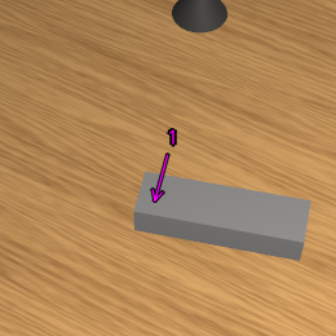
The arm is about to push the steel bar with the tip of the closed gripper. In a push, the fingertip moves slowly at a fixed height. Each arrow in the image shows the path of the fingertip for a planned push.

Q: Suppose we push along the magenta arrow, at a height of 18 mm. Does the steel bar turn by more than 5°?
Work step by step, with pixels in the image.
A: The push goes from [167, 154] to [154, 200].
In the image, it goes mostly down.
The center of mass is at [221, 215]. Projected to the push's height, it's at [222, 211].
The push's line passes left of the center of mass.
Pushing down, left of the center of mass, turns it counterclockwise.
Answer: Yes.
